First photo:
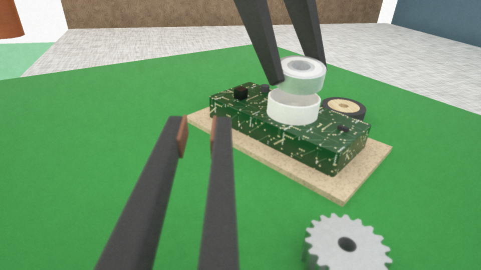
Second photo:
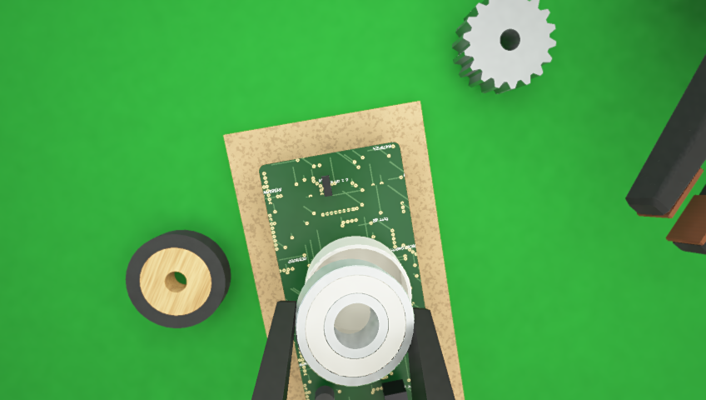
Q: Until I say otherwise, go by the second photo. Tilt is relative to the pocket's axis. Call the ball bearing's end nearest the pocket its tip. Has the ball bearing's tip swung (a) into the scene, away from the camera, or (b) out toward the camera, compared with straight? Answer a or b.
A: a
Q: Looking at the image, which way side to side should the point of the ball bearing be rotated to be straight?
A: Right
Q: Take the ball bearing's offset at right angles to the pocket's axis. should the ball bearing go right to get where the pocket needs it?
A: yes
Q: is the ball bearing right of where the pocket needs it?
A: no
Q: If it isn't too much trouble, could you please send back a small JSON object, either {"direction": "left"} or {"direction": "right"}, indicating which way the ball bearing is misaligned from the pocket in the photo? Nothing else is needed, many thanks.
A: {"direction": "left"}
